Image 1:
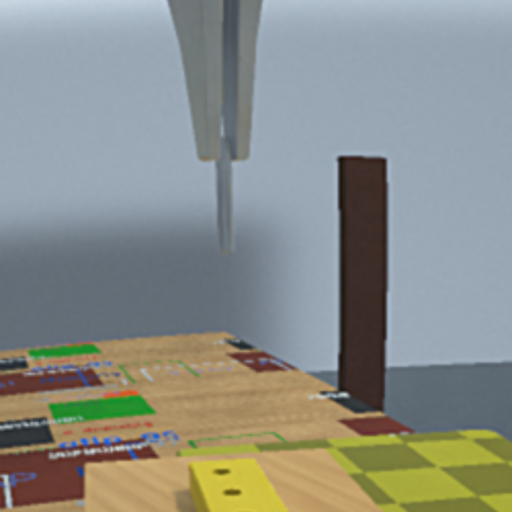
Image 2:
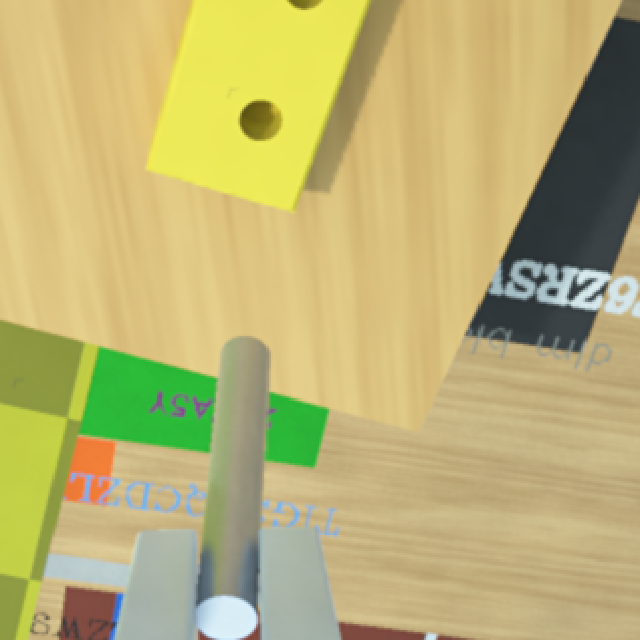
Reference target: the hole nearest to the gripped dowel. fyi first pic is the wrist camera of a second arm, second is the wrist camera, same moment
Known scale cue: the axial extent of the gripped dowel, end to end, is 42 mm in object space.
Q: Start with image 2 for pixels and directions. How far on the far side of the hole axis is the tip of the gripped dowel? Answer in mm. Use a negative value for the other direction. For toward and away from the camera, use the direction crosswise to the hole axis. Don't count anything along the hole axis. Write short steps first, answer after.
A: Image 2: tip at [245, 356], hole at [260, 120]
Image 1: tip at [226, 252], hole at [221, 471]
Let g be the gap along the axis, d the offset away from image 2's camera, and s the offset to the right in image 2
s ≈ -3.4 mm
In image 2 it looks 26.4 mm out along the axis: 0.33 g + 0.94 d + 0.02 s = 26.4
In image 1 it looks 78.6 mm out along the axis: 0.94 g + 0.29 d - 0.16 s = 78.6
Solving: g = 83.4 mm, d = -1.1 mm
So: -1.1
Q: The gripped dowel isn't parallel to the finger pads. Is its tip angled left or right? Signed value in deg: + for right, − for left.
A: 3
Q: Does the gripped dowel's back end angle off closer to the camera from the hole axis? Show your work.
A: If it were straight, the gripped dowel would be seen about 29° from end-on
It's seen about 35° from end-on
Its back end leans 35 - 29 = 6° farther from the camera, so its tip points closer to the camera
So: No
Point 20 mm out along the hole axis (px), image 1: [220, 421]
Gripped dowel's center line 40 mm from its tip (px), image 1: [222, 143]
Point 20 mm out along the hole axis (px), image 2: [263, 164]
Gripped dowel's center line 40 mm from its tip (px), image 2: [227, 601]
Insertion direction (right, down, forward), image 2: [0.00, -0.57, 0.82]
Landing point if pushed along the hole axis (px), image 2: [240, 113]
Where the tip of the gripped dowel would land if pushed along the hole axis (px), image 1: [230, 471]
